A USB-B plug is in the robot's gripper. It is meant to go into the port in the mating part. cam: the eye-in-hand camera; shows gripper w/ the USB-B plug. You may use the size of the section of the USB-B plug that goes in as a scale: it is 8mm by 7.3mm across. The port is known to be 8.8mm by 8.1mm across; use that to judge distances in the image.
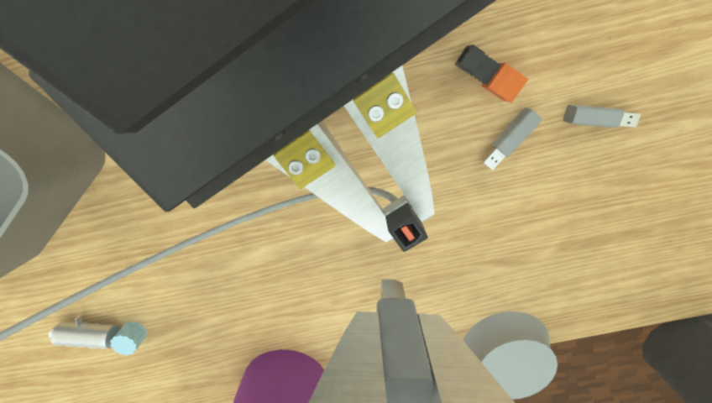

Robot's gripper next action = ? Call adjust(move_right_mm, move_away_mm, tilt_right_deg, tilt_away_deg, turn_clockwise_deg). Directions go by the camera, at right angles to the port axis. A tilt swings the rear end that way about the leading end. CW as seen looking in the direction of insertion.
adjust(10.4, -8.5, 0, 0, -36)
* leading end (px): (391, 288)
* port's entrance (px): (408, 234)
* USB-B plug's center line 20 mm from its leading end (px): (397, 329)
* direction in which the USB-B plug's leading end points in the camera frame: [0.00, -0.37, 0.93]
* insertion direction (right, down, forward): [0.00, -0.37, 0.93]
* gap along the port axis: 20.0 mm
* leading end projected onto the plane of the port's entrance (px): (386, 258)
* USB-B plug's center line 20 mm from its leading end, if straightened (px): (397, 329)
